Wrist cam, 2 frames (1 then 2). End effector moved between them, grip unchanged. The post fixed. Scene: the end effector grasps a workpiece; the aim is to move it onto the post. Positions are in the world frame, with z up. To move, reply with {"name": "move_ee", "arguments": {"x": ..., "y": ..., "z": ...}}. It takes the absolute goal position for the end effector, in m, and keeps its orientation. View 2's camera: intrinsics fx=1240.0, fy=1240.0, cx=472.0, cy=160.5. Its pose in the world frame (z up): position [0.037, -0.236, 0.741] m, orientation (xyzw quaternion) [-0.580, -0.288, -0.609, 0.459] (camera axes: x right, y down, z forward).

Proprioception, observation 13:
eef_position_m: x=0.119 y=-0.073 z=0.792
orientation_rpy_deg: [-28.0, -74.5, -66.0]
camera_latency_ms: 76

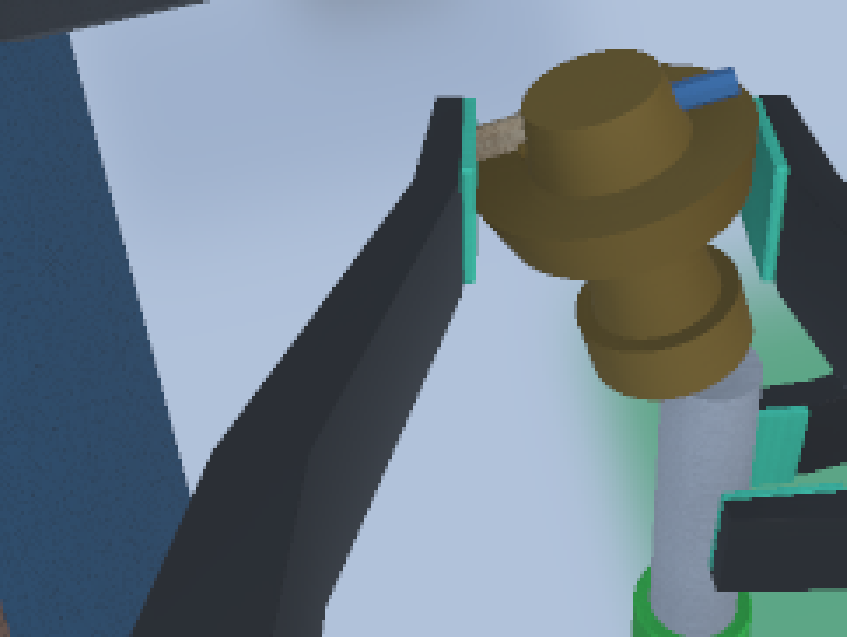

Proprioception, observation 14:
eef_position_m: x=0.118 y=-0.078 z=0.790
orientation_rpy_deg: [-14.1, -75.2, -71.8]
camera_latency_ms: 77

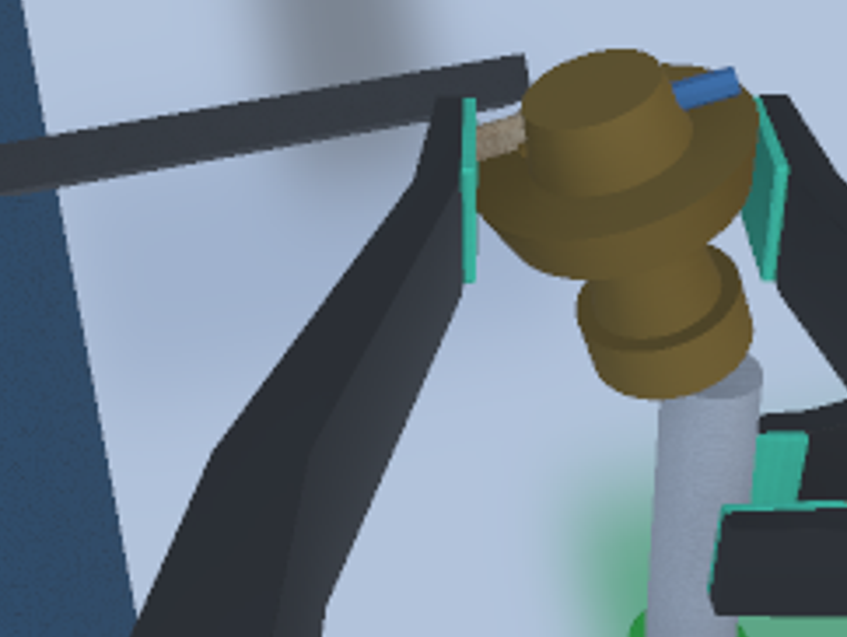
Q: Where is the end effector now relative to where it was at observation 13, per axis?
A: x=-0.001 y=-0.005 z=-0.002
